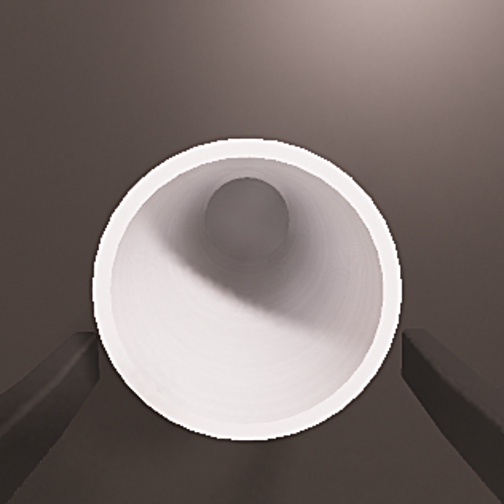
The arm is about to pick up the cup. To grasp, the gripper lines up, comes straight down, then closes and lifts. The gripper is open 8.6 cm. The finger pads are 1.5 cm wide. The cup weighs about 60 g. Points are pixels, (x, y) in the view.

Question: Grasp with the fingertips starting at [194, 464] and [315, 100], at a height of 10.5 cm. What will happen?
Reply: It's held firmly, and lifts cleanly.
